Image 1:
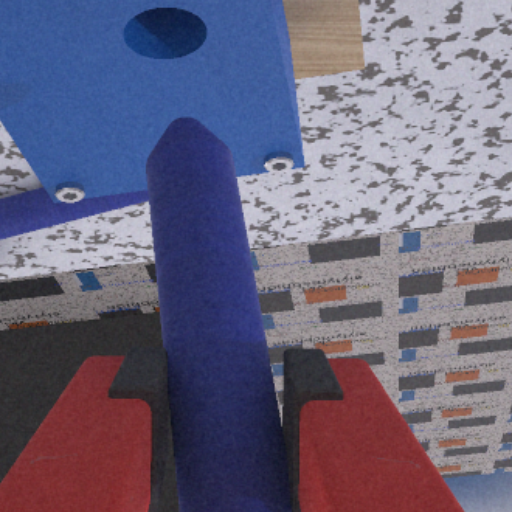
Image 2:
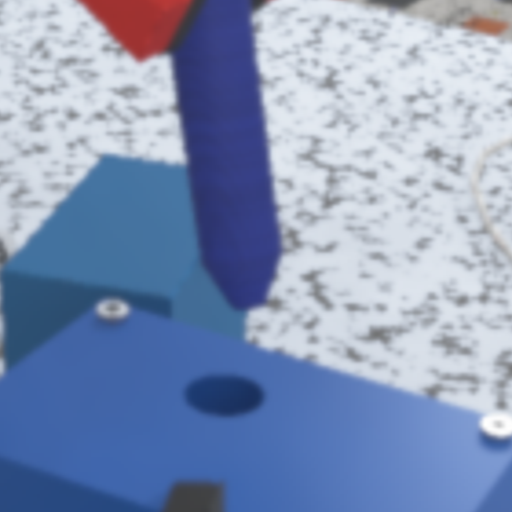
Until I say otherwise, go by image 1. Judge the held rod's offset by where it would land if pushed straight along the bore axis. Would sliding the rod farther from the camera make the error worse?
Yes
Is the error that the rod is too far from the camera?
Yes
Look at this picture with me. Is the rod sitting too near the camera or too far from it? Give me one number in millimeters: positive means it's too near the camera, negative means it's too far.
-3 mm
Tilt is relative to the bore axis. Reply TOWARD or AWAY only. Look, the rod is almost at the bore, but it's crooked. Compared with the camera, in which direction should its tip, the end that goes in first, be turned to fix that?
TOWARD
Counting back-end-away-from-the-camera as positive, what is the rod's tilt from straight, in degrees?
-15 degrees
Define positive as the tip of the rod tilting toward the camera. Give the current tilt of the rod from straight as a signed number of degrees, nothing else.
-15
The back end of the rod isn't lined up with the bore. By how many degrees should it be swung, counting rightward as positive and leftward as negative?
-3°
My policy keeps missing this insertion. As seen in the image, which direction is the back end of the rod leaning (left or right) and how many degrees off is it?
Right, 3 degrees
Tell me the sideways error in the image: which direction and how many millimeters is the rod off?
Right, 3 mm
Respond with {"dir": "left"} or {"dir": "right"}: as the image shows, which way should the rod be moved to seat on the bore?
{"dir": "left"}
